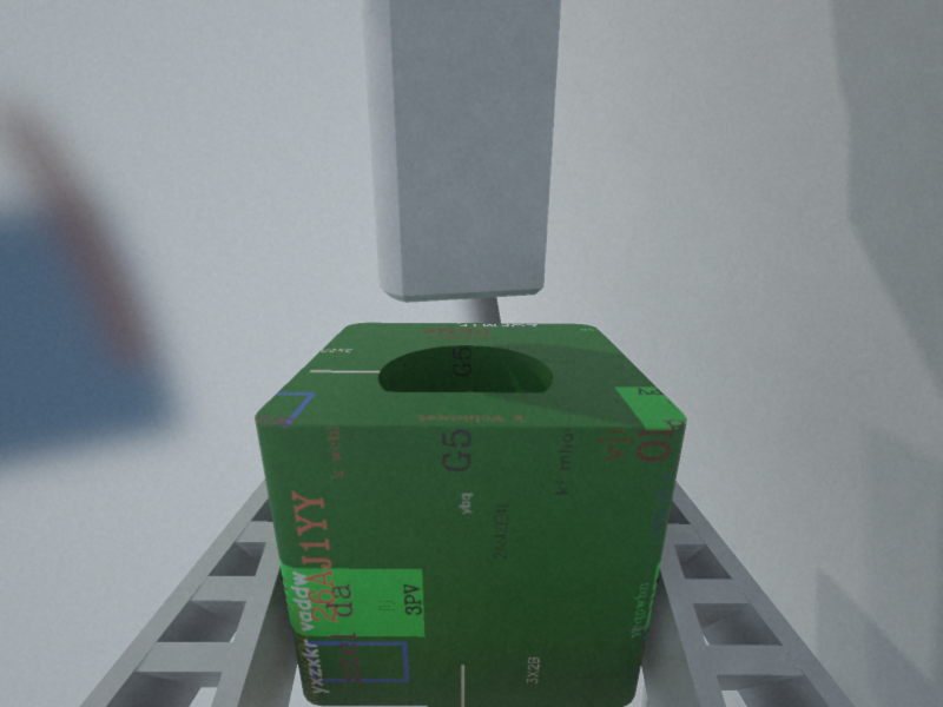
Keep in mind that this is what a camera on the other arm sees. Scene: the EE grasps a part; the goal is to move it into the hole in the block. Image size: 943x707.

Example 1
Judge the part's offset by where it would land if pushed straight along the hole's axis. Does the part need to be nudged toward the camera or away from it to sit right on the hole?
Toward it
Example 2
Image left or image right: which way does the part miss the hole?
Image left
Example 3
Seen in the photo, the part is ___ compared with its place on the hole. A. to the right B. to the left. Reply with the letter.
B
